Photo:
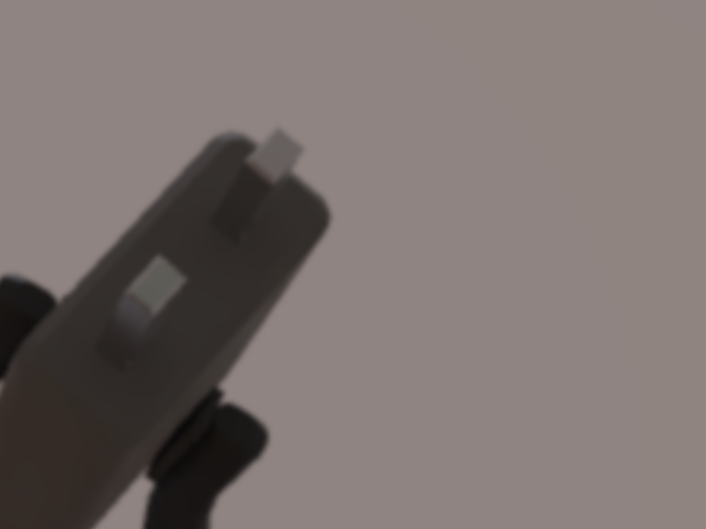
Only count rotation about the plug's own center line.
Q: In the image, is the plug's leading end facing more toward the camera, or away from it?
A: Toward
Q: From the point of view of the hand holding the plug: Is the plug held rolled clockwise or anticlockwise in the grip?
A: Anticlockwise
